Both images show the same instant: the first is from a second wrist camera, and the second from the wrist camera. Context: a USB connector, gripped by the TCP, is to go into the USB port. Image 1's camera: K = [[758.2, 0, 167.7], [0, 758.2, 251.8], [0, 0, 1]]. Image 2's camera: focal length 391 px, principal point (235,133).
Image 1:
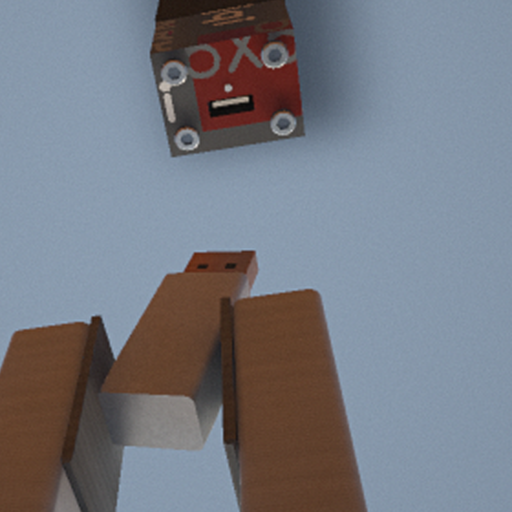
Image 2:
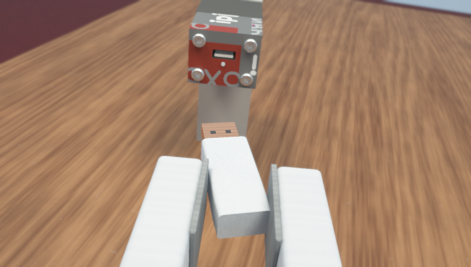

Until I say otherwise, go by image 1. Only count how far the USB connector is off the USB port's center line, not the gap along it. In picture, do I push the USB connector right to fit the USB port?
Yes

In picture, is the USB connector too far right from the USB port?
No

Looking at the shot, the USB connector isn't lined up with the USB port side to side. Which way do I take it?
Right

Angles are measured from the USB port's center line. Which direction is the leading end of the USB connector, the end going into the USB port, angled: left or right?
right

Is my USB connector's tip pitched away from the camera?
Yes.

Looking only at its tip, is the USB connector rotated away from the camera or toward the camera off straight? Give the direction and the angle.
Away from the camera, 3°

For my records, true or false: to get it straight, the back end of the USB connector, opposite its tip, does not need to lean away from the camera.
False

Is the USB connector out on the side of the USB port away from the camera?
Yes
